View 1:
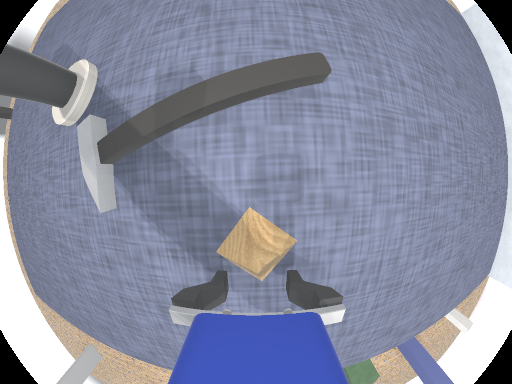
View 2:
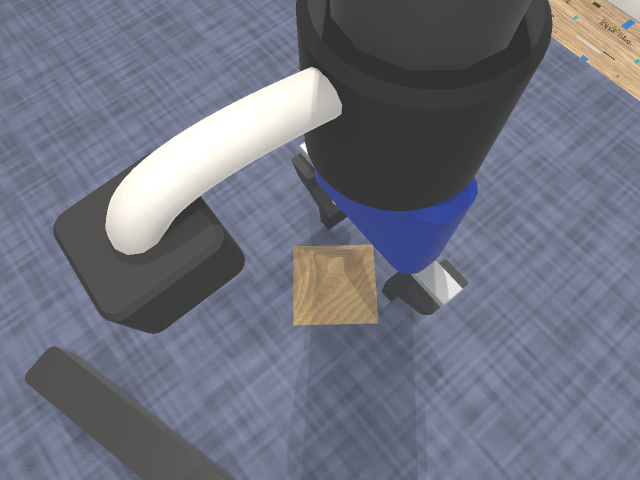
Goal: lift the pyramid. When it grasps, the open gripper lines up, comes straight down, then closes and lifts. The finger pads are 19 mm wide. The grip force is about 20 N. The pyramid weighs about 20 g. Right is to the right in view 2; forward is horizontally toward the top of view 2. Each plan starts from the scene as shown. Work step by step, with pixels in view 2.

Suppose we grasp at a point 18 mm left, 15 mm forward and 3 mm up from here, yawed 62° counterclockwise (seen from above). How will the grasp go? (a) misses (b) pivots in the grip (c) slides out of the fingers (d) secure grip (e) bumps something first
Open fingertips: (296, 231) and (375, 217)
Their height above the table: 18 mm
Way in: clear.
Between the pads: nothing. They close 5 mm to the side of it.
Answer: a

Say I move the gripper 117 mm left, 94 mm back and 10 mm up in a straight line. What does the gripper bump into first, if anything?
Path of the gripper's tip: (366, 250) to (136, 422)
Height above the table: 15 mm to 25 mm
Nothing is in the way.
Answer: Nothing

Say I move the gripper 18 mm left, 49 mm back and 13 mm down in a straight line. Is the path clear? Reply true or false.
Path of the gripper's tip: (366, 250) to (337, 339)
Height above the table: 15 mm to 2 mm
After 13 mm, a finger hits the pyramid at (321, 250).
Answer: false
